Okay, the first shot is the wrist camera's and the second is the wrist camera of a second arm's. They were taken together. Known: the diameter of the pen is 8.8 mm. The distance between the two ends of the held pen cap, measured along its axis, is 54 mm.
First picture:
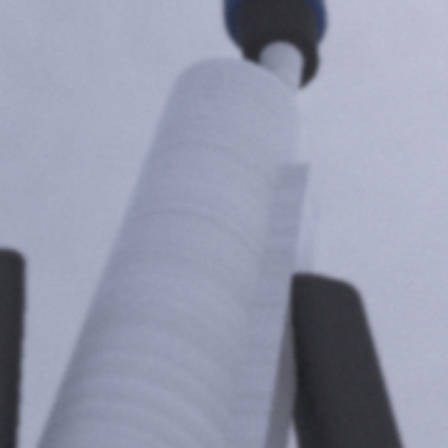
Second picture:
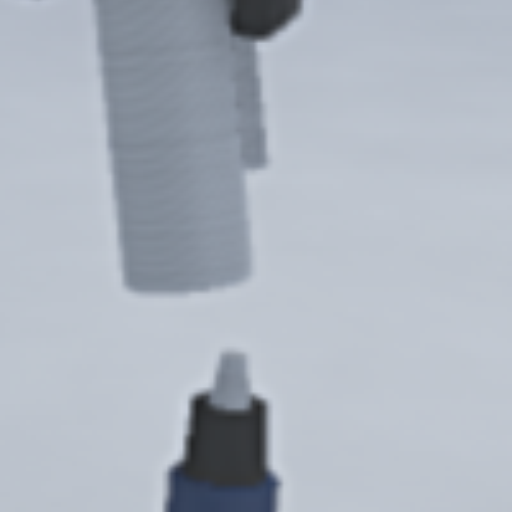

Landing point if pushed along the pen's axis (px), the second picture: (184, 344)
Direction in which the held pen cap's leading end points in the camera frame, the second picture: [0.11, 0.99, 0.12]
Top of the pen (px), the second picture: (234, 355)
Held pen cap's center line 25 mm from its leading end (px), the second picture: (163, 35)

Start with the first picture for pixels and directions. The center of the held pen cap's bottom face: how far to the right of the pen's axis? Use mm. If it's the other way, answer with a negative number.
-5.2

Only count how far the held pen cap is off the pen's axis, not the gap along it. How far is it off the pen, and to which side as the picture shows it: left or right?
5.2 mm to the left
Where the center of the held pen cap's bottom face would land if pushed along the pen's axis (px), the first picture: (231, 76)
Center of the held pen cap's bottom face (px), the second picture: (189, 282)
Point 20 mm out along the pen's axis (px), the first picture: (305, 229)

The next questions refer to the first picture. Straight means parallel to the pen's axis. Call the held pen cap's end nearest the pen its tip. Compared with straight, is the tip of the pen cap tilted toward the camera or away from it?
The tip is tilted 4° away from the camera.

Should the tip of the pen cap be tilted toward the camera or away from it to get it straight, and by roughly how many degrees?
Toward the camera, 4°
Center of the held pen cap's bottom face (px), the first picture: (234, 117)

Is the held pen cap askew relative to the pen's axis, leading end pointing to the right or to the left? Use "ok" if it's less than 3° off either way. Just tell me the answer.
Right

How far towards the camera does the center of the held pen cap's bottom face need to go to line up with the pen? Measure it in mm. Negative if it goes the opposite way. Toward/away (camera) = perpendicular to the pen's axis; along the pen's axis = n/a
-1.6

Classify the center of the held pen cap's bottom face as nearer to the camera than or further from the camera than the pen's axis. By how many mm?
Nearer, 1.6 mm
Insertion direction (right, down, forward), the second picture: [-0.06, 0.97, 0.22]
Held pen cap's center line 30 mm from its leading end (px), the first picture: (174, 339)
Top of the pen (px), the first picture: (285, 89)

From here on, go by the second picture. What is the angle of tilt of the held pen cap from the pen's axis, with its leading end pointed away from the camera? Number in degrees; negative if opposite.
-5
